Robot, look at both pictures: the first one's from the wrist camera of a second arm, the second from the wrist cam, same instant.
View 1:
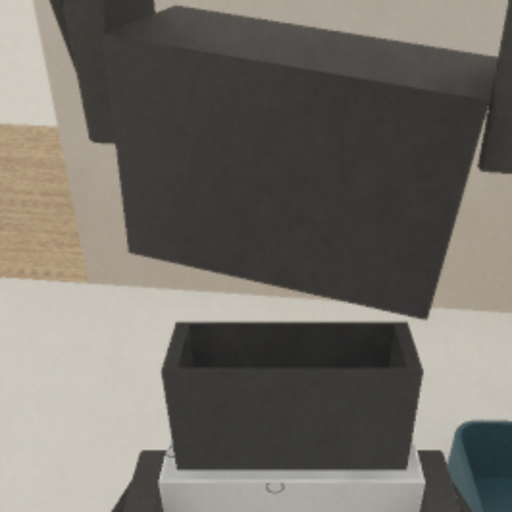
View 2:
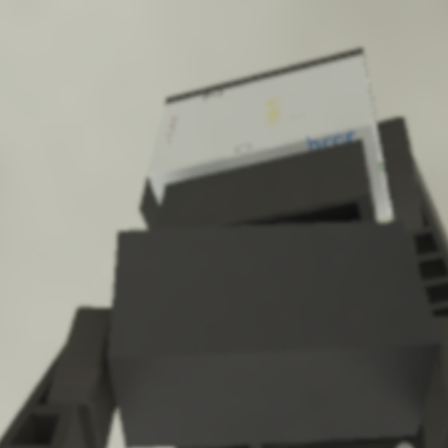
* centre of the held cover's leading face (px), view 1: (292, 254)
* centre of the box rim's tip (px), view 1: (292, 344)
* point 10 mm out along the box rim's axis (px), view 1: (292, 293)
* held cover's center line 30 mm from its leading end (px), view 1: (310, 53)
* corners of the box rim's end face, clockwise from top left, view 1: (175, 321), (407, 321), (423, 371), (160, 371)
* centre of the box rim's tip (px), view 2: (269, 253)
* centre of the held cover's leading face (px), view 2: (260, 273)
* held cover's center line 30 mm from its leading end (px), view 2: (274, 396)
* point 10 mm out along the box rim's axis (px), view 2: (268, 283)
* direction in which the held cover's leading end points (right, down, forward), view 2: [-0.07, -0.75, 0.66]
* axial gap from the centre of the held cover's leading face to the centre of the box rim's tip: 15 mm
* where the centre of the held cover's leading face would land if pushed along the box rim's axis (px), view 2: (262, 230)
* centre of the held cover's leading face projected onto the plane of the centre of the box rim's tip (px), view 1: (292, 329)
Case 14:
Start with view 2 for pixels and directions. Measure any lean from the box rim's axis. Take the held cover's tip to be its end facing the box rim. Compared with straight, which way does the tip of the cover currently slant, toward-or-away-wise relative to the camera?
Toward the camera
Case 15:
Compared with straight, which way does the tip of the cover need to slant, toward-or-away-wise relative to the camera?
Away from the camera
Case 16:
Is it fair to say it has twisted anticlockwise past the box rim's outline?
No
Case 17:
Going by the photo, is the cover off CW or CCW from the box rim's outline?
It's off 16° CW.
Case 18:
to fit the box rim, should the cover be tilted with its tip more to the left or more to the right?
right
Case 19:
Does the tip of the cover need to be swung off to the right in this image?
Yes.
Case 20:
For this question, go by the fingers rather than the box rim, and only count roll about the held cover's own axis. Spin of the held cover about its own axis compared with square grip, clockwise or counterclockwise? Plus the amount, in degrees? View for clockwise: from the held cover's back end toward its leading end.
0°
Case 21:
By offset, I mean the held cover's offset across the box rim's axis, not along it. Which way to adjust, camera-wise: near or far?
Far.
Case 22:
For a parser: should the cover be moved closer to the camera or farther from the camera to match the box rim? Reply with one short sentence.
It should be moved farther from the camera.
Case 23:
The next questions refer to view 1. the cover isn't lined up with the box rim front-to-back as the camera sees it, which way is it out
back, away from the camera
